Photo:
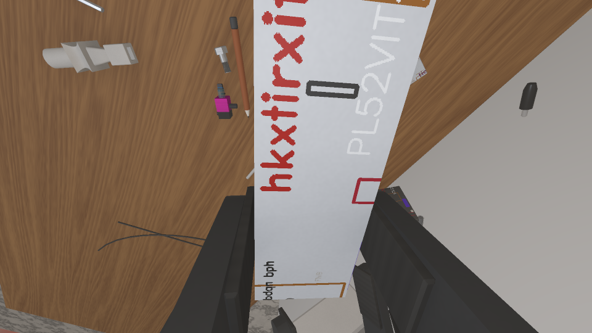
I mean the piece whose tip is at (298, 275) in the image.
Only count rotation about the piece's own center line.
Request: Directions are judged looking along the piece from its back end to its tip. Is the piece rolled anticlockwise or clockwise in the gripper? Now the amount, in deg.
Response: 0°
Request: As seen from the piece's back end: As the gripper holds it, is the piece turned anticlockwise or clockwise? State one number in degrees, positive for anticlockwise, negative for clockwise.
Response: 0
